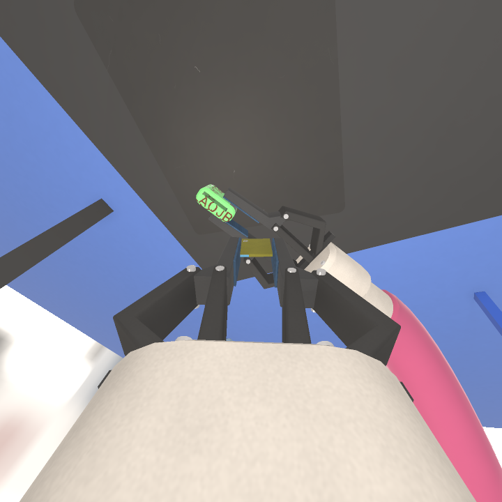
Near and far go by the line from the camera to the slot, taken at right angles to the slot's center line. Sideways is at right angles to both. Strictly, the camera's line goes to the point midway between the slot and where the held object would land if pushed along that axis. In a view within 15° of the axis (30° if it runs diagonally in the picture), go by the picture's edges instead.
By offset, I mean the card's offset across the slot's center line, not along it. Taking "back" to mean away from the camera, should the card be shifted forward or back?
forward
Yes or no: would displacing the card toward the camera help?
Yes
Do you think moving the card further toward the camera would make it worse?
No
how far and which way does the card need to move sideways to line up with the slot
44.8 mm left
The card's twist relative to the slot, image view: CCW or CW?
CCW
